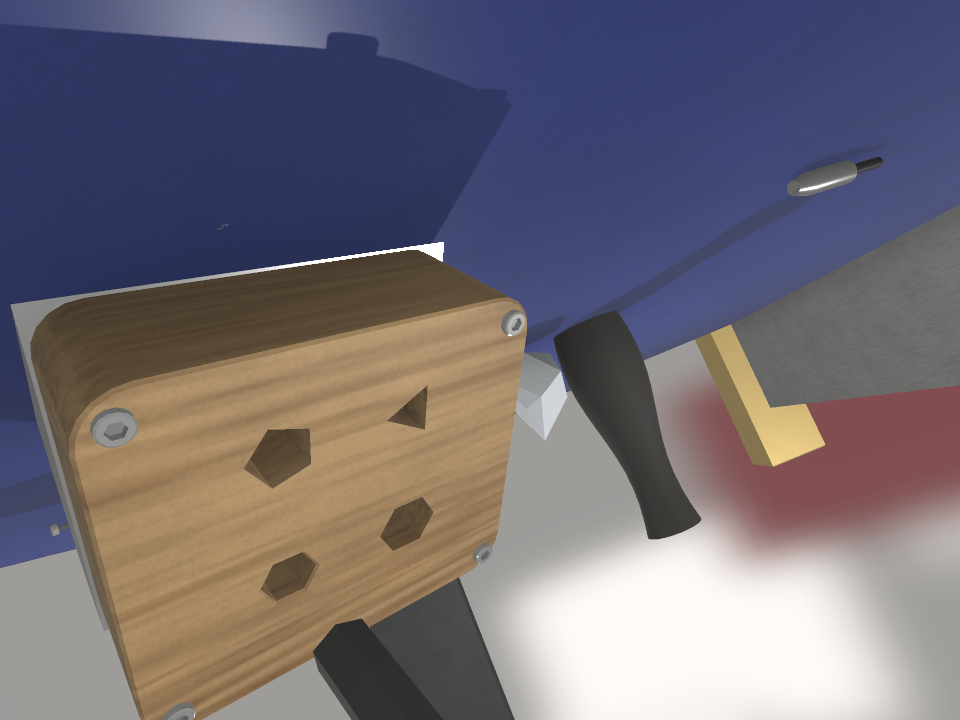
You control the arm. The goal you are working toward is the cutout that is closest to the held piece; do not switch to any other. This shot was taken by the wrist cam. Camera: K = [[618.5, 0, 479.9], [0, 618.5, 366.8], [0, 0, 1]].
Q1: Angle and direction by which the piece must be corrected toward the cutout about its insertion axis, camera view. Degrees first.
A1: 22° counterclockwise
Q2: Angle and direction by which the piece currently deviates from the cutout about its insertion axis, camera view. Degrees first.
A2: 22° clockwise
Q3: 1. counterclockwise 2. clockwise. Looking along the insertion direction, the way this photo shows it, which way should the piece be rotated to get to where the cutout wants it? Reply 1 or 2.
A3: 1
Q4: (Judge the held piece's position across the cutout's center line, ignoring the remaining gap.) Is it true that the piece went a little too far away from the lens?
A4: No
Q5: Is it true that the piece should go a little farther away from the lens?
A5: Yes
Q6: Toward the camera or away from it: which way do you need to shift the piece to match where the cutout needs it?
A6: Away
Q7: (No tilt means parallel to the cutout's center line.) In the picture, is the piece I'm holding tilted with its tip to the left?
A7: Yes
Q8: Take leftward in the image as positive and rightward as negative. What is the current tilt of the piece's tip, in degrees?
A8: 2°
